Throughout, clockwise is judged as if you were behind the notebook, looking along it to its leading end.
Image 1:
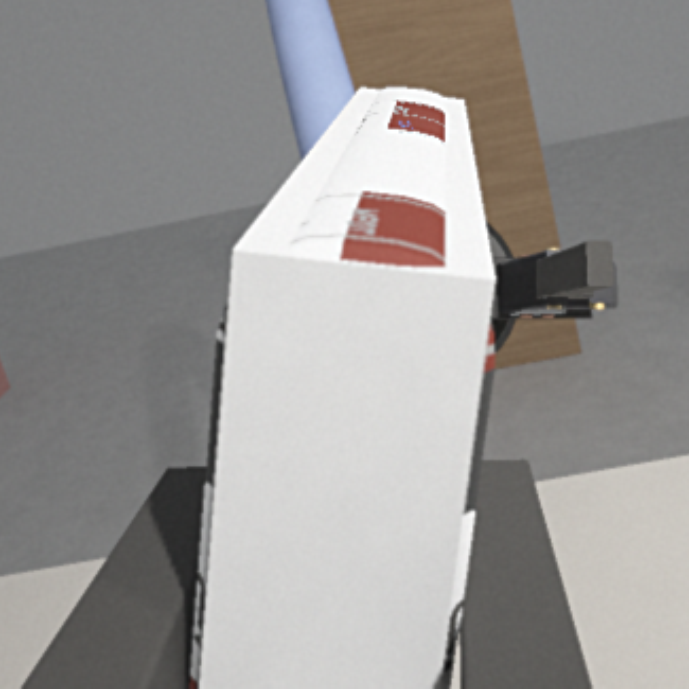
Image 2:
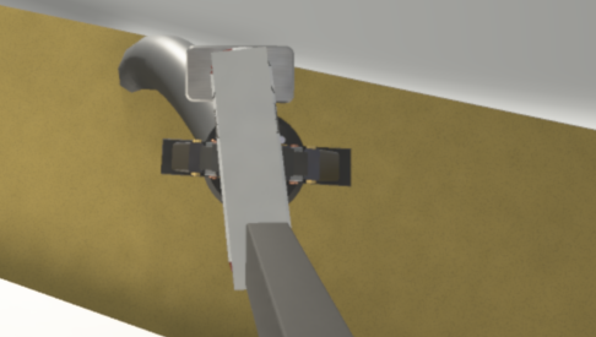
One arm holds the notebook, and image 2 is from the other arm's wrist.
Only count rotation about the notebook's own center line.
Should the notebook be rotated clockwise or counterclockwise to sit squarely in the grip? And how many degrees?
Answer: 8° counterclockwise
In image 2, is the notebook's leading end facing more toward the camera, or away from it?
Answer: toward
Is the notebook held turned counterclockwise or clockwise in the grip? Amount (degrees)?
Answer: 8° clockwise
